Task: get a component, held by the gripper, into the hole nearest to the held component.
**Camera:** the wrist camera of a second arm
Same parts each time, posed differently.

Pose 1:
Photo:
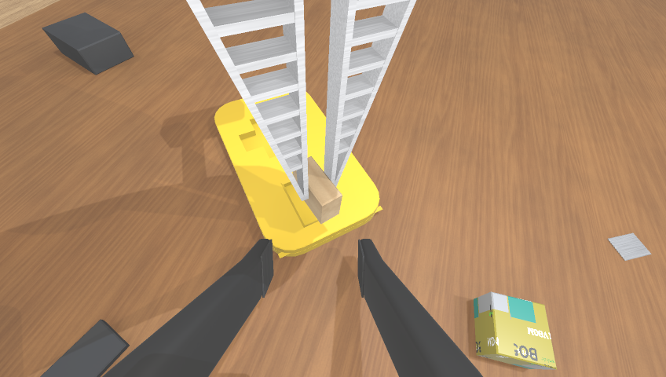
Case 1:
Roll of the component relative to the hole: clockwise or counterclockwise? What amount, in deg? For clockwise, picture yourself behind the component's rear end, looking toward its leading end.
Counterclockwise, 6°
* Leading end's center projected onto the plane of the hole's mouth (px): (315, 216)
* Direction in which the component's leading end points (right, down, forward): [-0.08, 0.55, 0.83]
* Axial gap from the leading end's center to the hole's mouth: 20.2 mm

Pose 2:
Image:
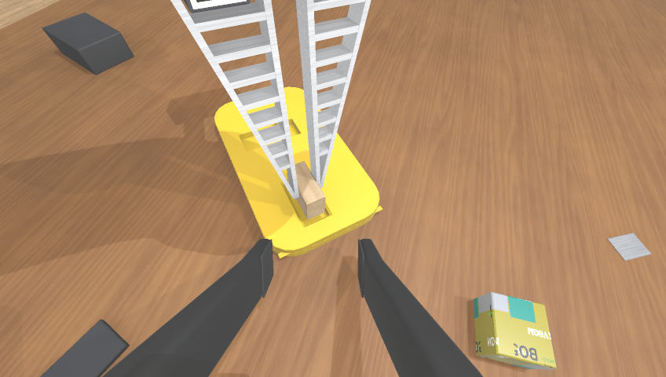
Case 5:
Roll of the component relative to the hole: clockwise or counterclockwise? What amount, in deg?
0°
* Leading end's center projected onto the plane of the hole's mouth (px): (306, 199)
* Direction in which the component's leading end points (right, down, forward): [-0.06, 0.55, 0.84]
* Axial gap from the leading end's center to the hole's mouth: 0.2 mm

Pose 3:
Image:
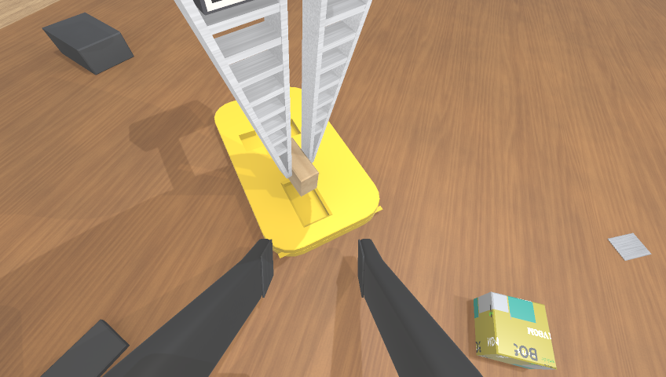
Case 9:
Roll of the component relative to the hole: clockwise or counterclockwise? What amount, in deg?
Counterclockwise, 7°
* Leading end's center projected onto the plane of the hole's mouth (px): (297, 183)
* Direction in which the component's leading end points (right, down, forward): [-0.12, 0.45, 0.88]
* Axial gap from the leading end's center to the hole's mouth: 8.5 mm

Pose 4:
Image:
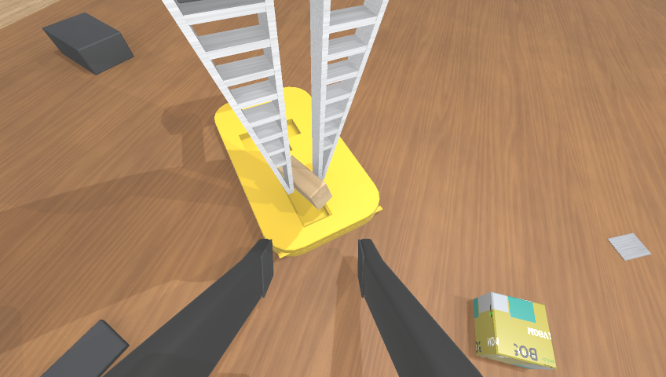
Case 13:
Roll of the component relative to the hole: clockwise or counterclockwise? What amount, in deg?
Counterclockwise, 17°
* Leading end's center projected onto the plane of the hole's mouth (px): (310, 196)
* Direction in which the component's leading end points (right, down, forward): [0.18, 0.41, 0.90]
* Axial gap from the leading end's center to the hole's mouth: 7.5 mm
